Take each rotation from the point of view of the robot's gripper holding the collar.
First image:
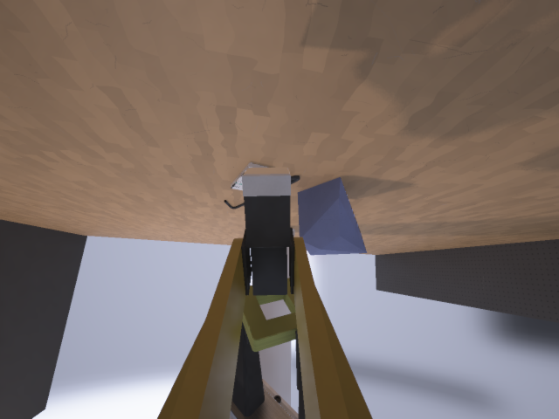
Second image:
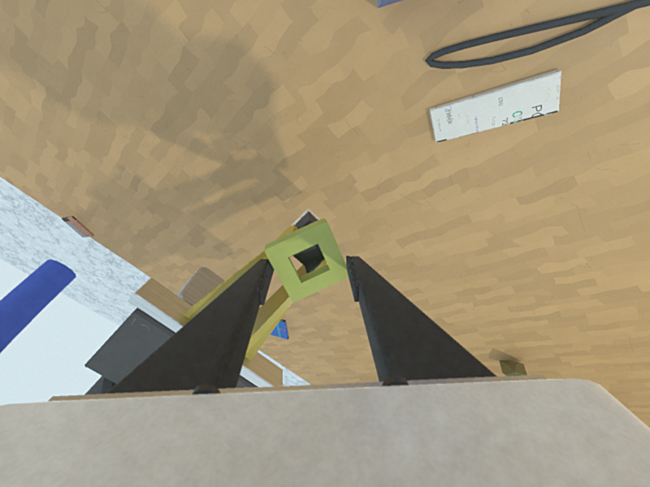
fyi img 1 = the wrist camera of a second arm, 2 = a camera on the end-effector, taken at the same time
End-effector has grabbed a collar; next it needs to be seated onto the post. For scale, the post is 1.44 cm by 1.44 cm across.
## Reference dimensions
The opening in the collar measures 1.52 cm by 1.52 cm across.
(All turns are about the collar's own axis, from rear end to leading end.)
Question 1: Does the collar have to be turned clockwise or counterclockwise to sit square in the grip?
clockwise

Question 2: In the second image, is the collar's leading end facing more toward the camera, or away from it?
away
